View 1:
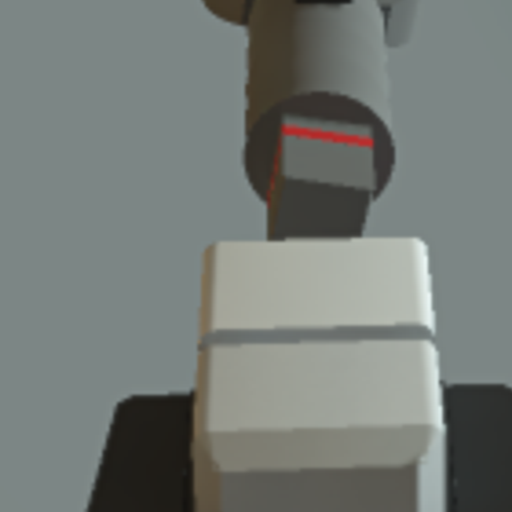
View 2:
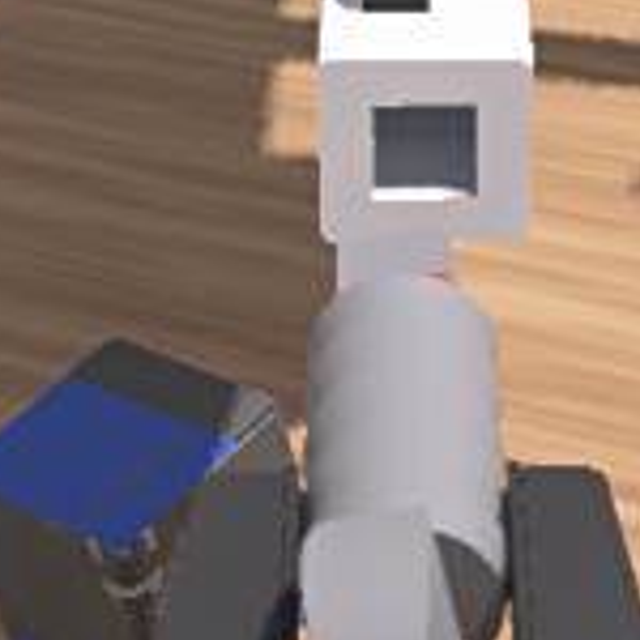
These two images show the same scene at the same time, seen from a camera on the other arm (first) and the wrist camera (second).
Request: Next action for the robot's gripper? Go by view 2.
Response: Roll the held fitting 12 degrees clockwise, as seen from its rear end. Shift the held fitting 1.8 mm to the right and 0.5 mm further from the camera. Then guide it straight in.

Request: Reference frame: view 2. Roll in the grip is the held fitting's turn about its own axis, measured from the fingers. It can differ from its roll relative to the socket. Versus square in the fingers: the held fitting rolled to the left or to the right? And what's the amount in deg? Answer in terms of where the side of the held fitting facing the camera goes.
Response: 12 degrees left
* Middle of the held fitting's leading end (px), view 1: (320, 220)
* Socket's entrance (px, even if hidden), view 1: (316, 332)
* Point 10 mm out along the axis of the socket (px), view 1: (315, 257)
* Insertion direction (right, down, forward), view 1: [0.08, 0.46, -0.89]
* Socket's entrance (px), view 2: (425, 151)
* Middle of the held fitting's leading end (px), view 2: (402, 275)
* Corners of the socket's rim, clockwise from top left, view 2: (371, 105), (478, 104), (478, 196), (372, 198)
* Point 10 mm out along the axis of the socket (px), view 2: (427, 219)
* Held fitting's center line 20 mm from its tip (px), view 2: (403, 444)
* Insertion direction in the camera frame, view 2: [-0.07, -0.45, 0.89]
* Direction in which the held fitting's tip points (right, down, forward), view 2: [-0.07, -0.45, 0.89]
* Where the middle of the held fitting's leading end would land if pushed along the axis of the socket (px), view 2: (401, 146)
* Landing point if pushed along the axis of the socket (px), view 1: (324, 352)

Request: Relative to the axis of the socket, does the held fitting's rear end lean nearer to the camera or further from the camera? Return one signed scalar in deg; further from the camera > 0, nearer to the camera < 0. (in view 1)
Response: 0

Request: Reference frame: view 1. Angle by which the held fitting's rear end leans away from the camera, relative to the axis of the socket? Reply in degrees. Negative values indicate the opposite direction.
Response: 0
